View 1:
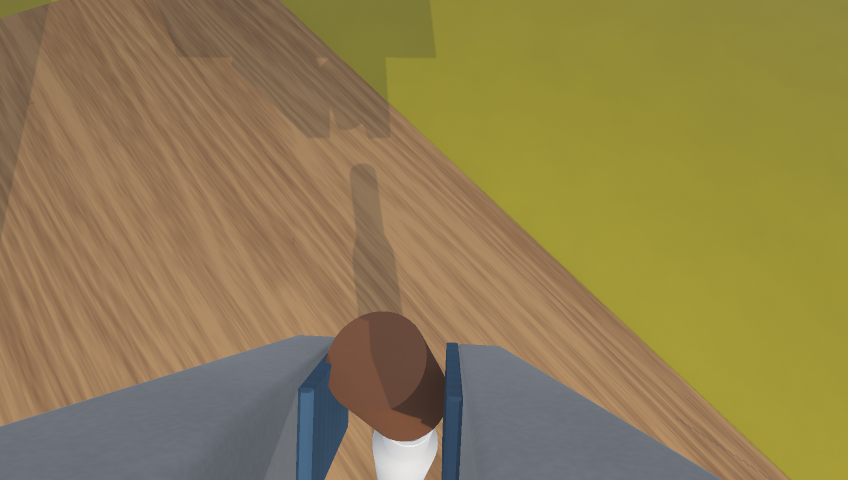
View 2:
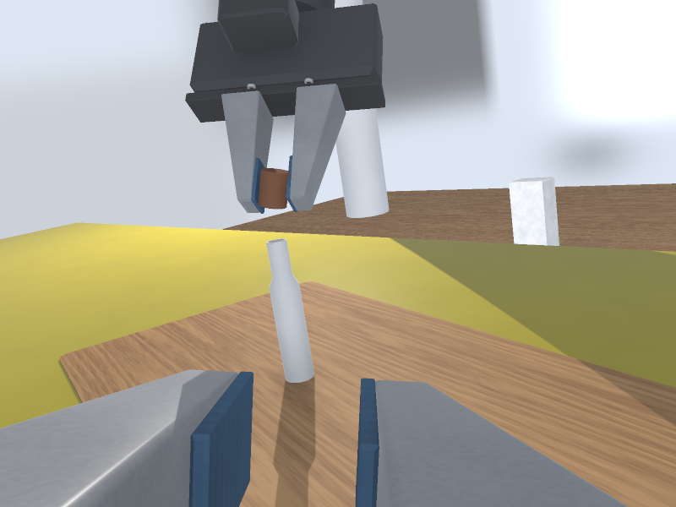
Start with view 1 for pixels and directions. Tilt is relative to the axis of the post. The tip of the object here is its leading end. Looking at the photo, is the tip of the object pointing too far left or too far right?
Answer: It's pointing too far right.

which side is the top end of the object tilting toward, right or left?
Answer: left

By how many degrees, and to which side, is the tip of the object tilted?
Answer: 15° to the right

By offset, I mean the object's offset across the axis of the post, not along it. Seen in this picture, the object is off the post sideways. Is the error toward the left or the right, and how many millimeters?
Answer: Toward the left, 1.1 mm

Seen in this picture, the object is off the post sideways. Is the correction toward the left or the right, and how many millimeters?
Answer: Toward the right, 1.1 mm

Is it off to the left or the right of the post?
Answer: left
